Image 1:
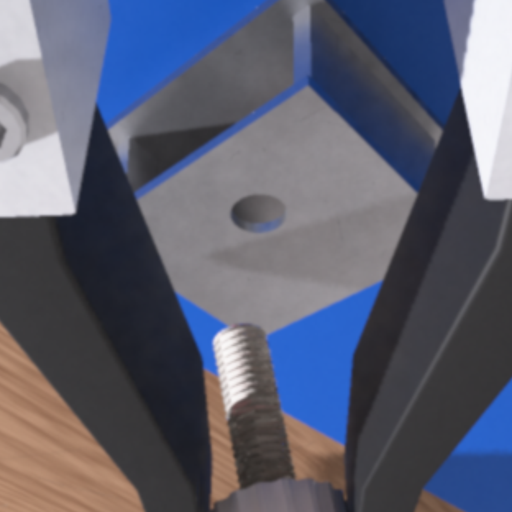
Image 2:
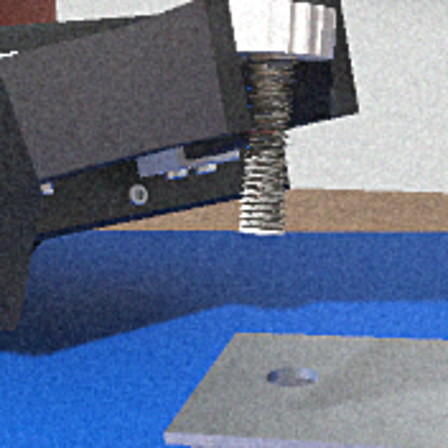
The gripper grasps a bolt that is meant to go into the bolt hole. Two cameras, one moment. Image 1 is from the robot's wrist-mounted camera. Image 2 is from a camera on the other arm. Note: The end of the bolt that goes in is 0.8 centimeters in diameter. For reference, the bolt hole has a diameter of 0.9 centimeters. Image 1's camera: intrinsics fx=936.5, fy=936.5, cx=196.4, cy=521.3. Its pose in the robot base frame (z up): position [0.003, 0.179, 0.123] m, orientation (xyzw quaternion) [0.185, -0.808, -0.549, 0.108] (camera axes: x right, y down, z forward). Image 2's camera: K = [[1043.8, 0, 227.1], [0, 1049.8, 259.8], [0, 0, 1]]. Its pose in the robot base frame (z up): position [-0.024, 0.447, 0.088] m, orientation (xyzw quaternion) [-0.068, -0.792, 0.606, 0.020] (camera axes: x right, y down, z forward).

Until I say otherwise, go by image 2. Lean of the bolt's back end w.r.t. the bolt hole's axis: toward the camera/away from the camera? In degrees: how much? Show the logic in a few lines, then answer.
If it were straight, the bolt would be seen about 76° from end-on
It's seen about 84° from end-on
Its back end leans 84 - 76 = 8° away from the camera, so its tip points toward the camera
=> 8 deg away
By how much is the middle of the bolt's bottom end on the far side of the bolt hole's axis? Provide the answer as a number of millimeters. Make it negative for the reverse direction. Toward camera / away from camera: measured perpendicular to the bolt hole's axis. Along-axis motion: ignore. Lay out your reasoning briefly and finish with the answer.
Image 2: tip at [262, 231], bolt hole at [292, 376]
Image 1: tip at [239, 339], bolt hole at [258, 214]
Let g be the gap along the axis, d the offset away from image 2's camera, and s the offset to the right in image 2
s ≈ -4.1 mm
In image 2 it looks 23.7 mm out along the axis: 0.93 g + 0.37 d = 23.7
In image 1 it looks 17.2 mm out along the axis: 0.76 g - 0.51 d + 0.39 s = 17.2
Solving: g = 25.2 mm, d = 0.7 mm
=> 0.7
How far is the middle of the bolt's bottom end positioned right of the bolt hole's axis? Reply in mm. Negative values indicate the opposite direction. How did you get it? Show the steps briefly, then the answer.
Tip at [262, 231], bolt hole at [292, 376]
Gap along the axis ≈ 25.2 mm
Pushed straight in, it lands at [268, 375]
Its miss has a component of 23.9 px left
Scale that way ≈ 5.89 px/mm
Offset = 23.9 / 5.89 = 4.1 mm
=> -4.1
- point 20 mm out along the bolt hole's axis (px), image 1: [258, 321]
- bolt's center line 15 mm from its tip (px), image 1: [256, 427]
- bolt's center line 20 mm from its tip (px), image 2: [269, 108]
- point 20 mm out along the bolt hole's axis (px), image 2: [288, 262]
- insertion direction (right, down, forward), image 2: [0.05, 0.96, 0.26]
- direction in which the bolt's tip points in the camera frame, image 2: [-0.06, 0.99, 0.13]
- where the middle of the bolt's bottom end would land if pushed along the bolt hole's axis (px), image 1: [241, 200]
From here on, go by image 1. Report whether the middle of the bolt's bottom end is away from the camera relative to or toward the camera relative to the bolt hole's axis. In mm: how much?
3.1 mm toward
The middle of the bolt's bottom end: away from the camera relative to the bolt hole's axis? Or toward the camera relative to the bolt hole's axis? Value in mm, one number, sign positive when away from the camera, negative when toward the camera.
-3.1
